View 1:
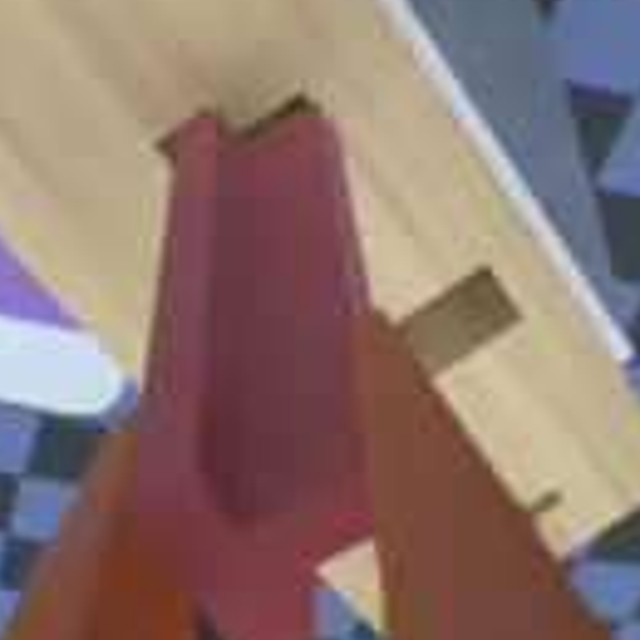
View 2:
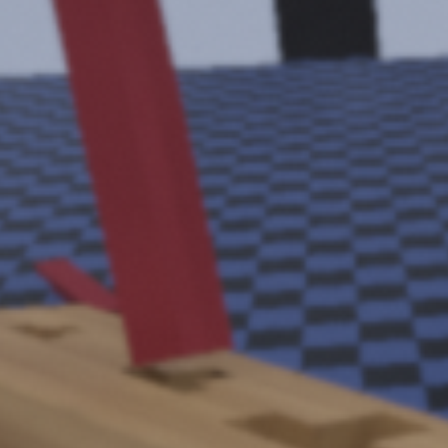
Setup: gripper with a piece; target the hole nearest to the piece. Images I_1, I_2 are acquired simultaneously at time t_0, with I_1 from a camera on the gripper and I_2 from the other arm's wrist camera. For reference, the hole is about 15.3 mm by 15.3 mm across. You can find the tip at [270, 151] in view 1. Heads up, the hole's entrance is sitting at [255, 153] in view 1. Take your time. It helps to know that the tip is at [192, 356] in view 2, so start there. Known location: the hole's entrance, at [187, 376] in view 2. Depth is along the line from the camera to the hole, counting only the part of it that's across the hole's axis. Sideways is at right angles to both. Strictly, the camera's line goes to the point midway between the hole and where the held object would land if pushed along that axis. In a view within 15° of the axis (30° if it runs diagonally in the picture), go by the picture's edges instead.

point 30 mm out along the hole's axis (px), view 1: [335, 328]
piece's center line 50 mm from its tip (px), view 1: [280, 348]
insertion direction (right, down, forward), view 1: [-0.25, -0.41, 0.88]
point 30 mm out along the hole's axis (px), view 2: [199, 184]
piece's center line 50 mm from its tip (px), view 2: [123, 36]
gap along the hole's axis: 2.8 mm
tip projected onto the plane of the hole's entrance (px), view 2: [191, 374]
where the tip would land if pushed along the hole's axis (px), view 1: [263, 136]
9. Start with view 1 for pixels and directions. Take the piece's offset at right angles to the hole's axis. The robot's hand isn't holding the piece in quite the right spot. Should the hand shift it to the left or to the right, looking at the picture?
It should shift it to the left.
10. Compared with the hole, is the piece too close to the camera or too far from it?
Too close
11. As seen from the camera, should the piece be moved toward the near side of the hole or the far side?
far
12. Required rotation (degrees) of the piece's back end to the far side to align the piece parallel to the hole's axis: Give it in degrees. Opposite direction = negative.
+19
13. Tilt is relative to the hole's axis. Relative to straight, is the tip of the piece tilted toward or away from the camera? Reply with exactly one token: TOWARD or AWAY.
AWAY
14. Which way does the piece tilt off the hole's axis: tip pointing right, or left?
right
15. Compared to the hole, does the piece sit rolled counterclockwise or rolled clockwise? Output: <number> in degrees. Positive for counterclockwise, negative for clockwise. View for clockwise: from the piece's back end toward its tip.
-2
